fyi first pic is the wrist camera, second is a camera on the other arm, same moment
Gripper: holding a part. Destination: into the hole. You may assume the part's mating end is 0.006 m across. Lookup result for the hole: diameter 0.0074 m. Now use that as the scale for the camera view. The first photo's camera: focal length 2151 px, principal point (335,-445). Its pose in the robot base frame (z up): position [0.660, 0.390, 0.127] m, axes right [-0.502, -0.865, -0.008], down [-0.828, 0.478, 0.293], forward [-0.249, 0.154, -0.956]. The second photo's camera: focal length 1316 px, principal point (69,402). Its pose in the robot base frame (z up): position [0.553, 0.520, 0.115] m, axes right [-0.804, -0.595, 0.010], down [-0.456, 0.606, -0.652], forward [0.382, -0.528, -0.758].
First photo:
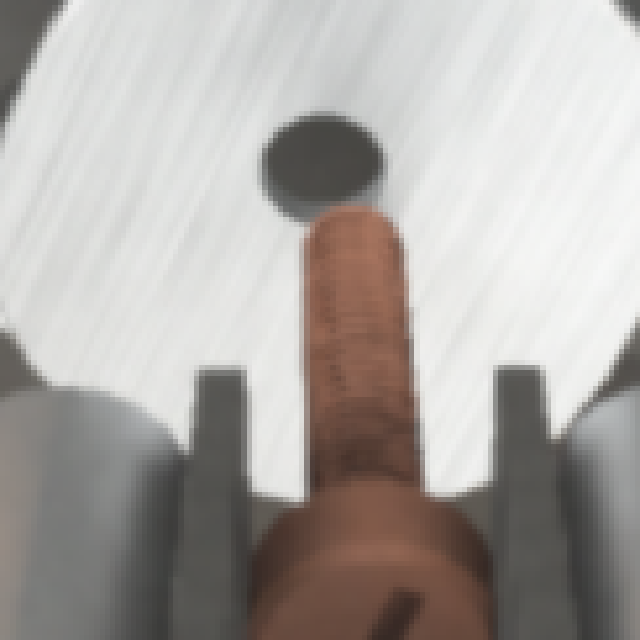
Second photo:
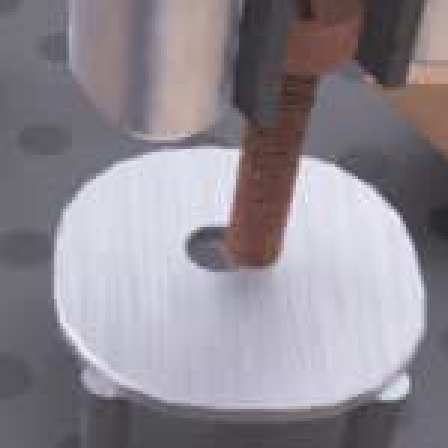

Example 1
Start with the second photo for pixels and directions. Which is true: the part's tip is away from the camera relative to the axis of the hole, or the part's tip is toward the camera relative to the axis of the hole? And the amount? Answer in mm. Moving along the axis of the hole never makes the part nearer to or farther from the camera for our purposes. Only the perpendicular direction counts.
Toward, 2.1 mm

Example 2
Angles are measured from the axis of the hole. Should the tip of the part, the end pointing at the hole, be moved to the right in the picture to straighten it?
Yes

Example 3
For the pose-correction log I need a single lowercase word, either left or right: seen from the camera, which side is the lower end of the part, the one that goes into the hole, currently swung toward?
left
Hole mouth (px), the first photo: (323,171)
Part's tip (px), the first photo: (352,247)
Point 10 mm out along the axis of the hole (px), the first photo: (320,279)
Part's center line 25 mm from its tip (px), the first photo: (370,577)
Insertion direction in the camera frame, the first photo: [0.01, -0.29, 0.96]
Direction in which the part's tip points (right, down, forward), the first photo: [-0.02, -0.29, 0.96]
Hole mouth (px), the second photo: (219,248)
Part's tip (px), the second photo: (252,251)
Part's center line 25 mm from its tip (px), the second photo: (292,43)
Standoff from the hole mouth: 2.0 mm
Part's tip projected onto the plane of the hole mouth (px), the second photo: (250,265)
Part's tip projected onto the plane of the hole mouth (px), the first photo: (352,227)
